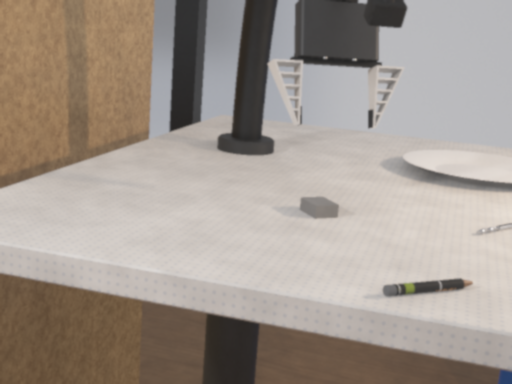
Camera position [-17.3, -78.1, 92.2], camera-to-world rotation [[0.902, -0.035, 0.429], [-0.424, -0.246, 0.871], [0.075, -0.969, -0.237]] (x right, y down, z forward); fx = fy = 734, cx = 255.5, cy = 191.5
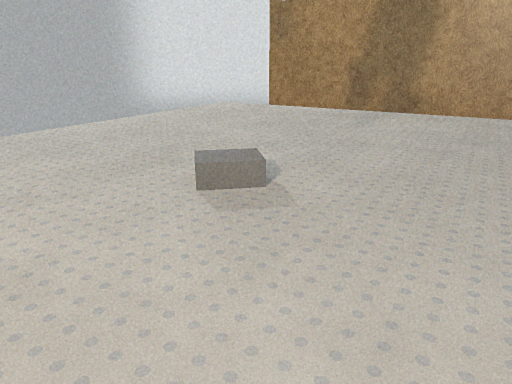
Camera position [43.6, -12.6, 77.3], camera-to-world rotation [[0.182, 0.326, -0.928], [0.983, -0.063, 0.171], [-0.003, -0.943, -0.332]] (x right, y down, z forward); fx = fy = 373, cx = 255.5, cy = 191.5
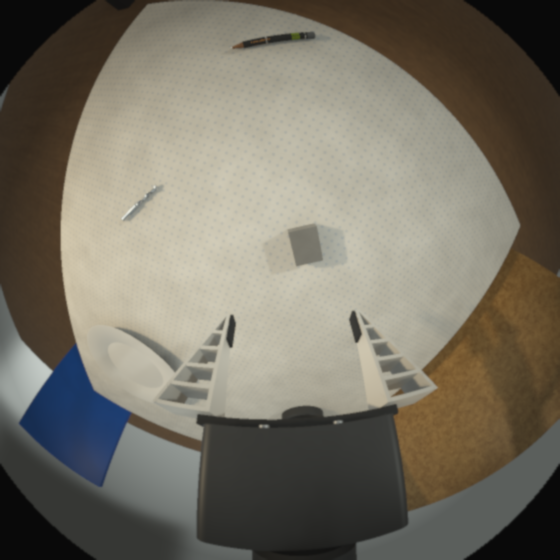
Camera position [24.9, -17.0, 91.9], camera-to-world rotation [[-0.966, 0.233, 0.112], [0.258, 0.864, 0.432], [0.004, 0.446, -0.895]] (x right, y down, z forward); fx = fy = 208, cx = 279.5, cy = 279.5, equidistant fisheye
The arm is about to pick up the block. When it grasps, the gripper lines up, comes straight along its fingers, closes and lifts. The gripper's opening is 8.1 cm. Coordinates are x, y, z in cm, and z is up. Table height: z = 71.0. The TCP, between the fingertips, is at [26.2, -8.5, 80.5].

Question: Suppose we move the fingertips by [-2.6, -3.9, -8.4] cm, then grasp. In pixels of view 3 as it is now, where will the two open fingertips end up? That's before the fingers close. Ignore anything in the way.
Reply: [262, 227] and [344, 226]

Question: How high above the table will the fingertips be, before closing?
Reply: 1.0 cm

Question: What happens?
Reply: It's held firmly, and lifts cleanly.
